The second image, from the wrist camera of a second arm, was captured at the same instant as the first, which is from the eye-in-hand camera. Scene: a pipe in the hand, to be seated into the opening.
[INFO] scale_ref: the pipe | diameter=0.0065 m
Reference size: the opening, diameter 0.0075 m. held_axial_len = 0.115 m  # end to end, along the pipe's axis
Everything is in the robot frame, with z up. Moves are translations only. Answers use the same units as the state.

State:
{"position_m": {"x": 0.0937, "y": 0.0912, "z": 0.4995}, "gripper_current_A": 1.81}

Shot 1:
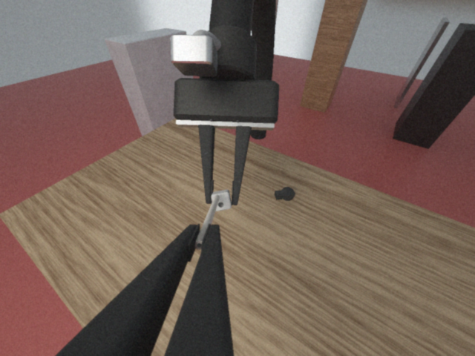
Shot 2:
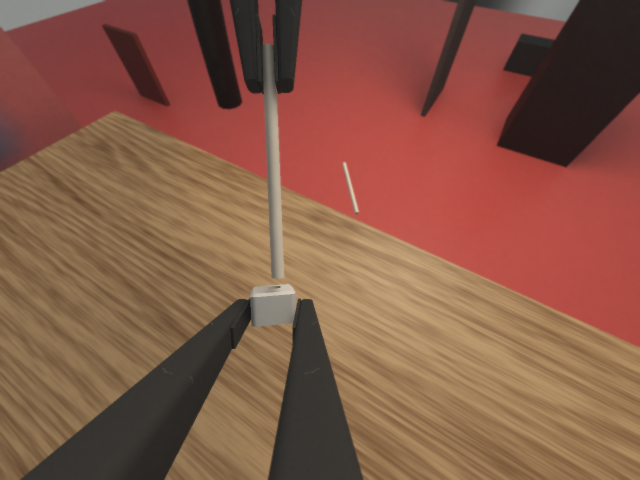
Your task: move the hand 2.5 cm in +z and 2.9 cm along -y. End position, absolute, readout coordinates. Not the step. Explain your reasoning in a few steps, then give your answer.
Now at {"x": 0.0937, "y": 0.0912, "z": 0.4995}
Move by {"x": 0.0000, "y": -0.0290, "z": 0.0250}
x: 0.0937 + 0.0000 = 0.0937
y: 0.0912 - 0.0290 = 0.0622
z: 0.4995 + 0.0250 = 0.5245
Answer: {"x": 0.0937, "y": 0.0622, "z": 0.5245}
